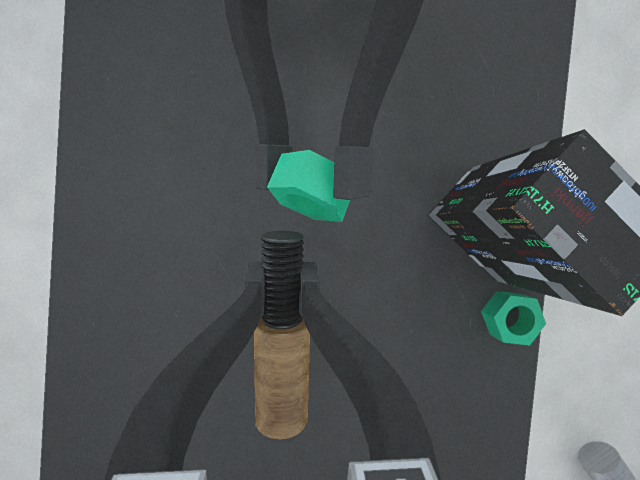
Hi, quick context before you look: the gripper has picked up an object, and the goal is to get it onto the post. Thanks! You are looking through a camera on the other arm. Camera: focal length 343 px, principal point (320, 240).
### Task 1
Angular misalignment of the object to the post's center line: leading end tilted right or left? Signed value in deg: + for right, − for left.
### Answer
-21
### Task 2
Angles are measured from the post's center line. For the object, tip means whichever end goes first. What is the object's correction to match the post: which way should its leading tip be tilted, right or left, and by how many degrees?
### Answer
Right, 21 degrees
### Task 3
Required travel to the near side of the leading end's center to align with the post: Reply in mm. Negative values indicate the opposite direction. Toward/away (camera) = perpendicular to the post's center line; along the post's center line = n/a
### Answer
-1.4
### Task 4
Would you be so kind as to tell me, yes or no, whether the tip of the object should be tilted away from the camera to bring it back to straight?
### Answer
Yes
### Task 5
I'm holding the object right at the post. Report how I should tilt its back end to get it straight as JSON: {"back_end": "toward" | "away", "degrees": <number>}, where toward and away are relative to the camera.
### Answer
{"back_end": "toward", "degrees": 26}
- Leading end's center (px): (305, 205)
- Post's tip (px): (282, 235)
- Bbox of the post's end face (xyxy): [262, 230, 302, 239]
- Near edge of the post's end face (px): (281, 239)
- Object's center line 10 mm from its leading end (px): (313, 185)
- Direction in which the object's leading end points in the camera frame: [-0.35, 0.91, -0.22]
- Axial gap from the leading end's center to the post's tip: 14.2 mm
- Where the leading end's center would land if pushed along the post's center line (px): (304, 236)
